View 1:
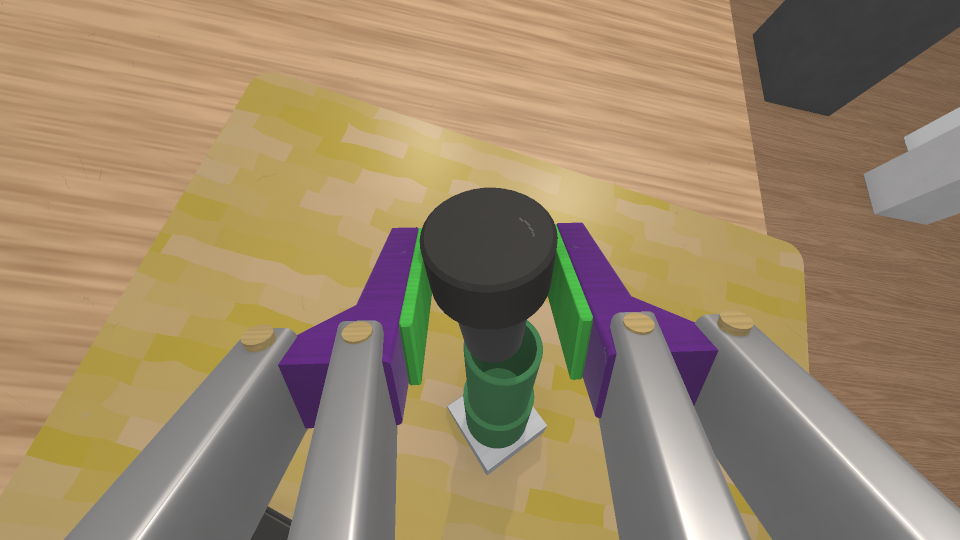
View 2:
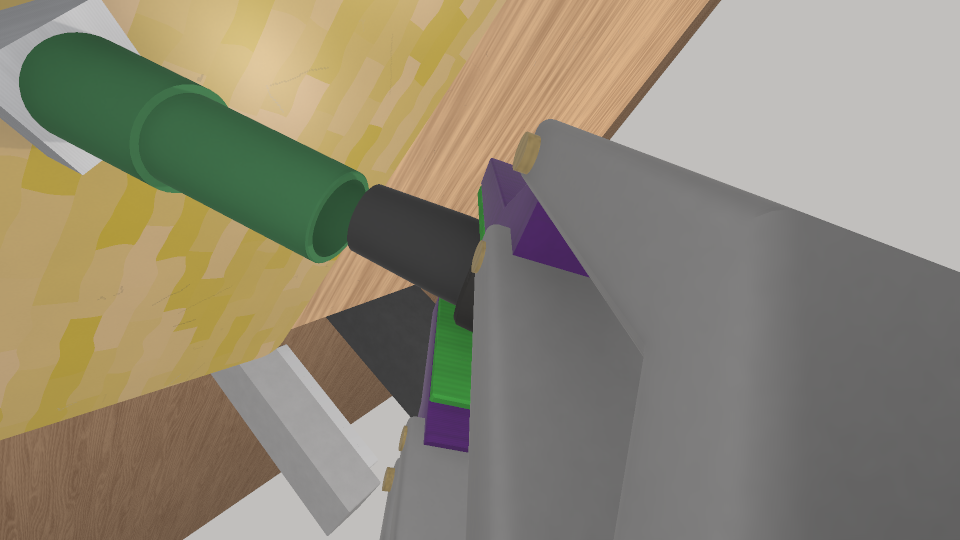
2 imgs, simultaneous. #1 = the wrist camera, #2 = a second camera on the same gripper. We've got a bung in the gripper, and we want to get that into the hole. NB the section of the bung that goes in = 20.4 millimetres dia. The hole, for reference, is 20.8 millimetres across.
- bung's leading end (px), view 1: (493, 334)
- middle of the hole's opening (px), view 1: (503, 346)
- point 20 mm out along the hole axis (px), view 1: (506, 315)
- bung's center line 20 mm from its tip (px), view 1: (491, 298)
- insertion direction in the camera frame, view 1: [0.01, 0.57, 0.82]
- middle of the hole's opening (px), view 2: (341, 219)
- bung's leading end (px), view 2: (368, 218)
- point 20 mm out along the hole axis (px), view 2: (412, 255)
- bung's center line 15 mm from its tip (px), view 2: (423, 243)
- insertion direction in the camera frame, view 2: [-0.89, -0.45, 0.10]
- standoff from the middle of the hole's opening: 6.5 mm
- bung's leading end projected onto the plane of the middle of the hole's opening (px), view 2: (345, 206)
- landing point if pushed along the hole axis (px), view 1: (492, 344)
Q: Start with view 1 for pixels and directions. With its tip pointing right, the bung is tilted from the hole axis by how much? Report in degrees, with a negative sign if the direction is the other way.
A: 3
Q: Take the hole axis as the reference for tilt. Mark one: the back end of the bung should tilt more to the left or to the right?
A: right
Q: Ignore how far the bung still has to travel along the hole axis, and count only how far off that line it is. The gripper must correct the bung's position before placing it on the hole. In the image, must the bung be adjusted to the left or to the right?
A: To the right
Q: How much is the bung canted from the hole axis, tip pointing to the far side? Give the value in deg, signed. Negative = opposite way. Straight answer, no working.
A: -1
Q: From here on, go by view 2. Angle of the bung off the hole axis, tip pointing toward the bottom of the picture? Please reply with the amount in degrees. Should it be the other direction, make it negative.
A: 3
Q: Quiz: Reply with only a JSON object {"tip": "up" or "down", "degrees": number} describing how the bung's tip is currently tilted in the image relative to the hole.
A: {"tip": "down", "degrees": 3}
